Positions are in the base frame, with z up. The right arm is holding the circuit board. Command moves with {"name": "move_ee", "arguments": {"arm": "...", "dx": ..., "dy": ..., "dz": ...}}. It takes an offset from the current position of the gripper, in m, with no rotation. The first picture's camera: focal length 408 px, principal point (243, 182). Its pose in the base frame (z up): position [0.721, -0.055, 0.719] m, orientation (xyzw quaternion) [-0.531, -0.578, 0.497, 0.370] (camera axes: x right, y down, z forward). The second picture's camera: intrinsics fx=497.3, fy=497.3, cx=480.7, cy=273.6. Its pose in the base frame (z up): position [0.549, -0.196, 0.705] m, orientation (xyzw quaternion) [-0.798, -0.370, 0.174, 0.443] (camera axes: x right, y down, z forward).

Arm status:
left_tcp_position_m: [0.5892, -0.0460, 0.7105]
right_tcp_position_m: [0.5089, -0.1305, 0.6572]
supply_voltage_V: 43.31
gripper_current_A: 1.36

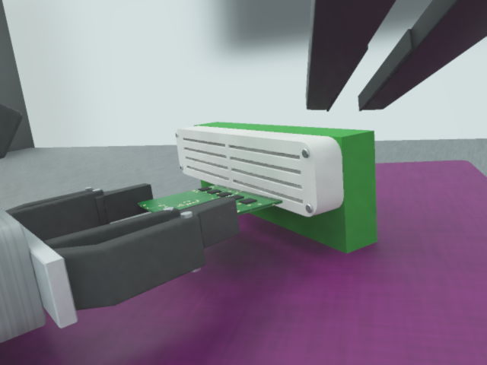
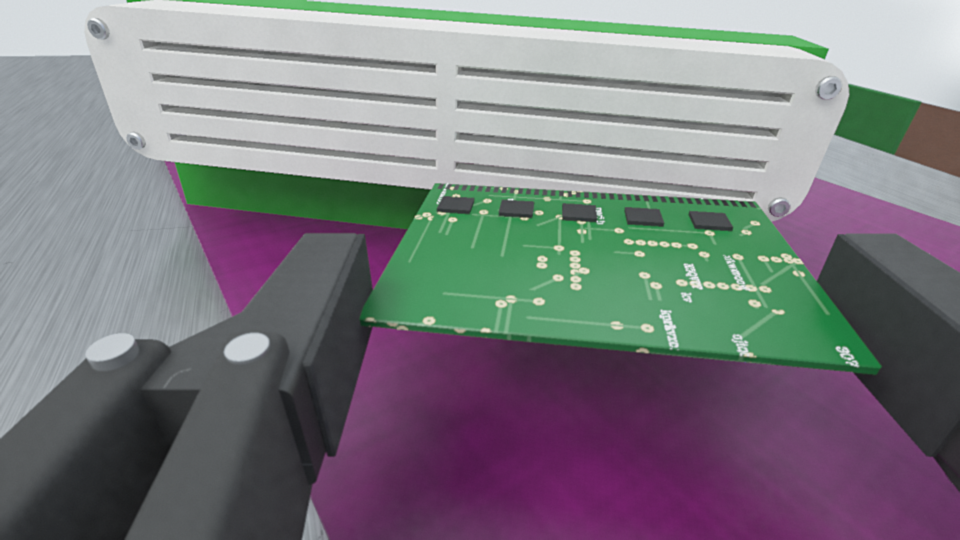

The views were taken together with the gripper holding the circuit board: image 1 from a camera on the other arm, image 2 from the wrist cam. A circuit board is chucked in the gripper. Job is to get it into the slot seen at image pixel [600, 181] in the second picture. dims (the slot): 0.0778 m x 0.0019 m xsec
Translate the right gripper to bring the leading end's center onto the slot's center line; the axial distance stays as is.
{"name": "move_ee", "arguments": {"arm": "right", "dx": 0.0027, "dy": 0.0022, "dz": -0.0002}}
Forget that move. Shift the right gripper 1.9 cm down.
{"name": "move_ee", "arguments": {"arm": "right", "dx": 0.0000, "dy": 0.0000, "dz": -0.0190}}
